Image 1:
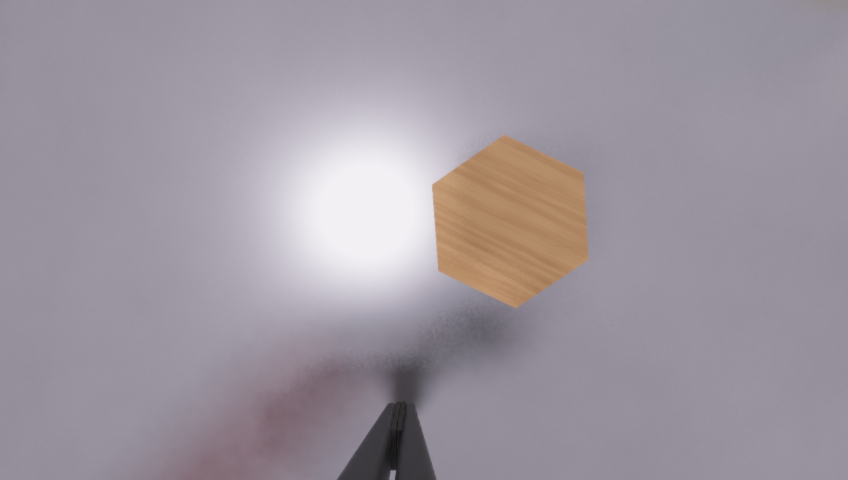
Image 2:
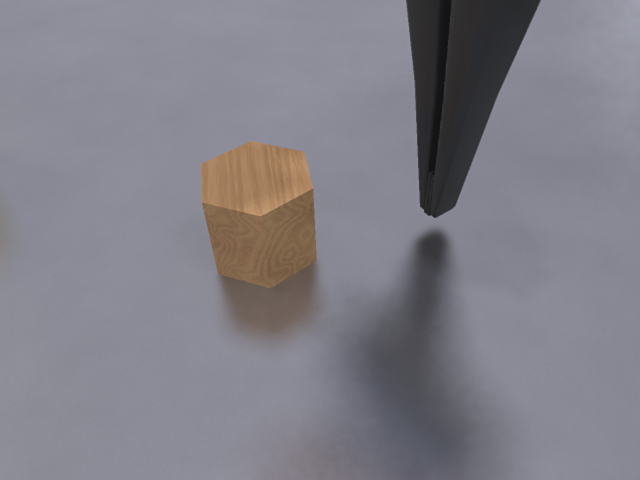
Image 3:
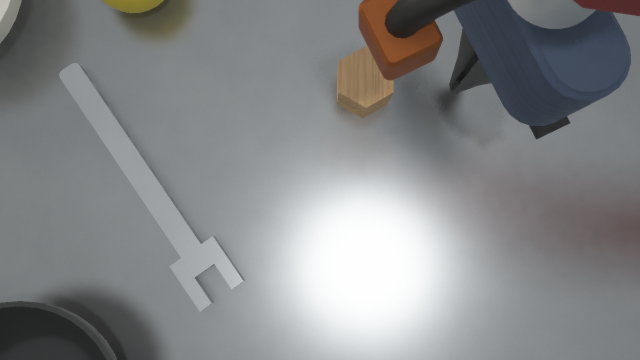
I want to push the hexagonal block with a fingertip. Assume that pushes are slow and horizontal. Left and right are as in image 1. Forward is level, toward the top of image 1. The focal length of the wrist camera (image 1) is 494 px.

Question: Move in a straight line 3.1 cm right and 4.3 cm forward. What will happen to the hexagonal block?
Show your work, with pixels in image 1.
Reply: The push goes from (401, 419) to (509, 271).
In image 1, it goes mostly up.
The center of mass is at (500, 220). Projected to the push's height, it's at (496, 219).
The push's line passes right of the center of mass.
Pushing up, right of the center of mass, turns it counterclockwise.
Answer: It slides, and turns counterclockwise by about 25° (seen from above).
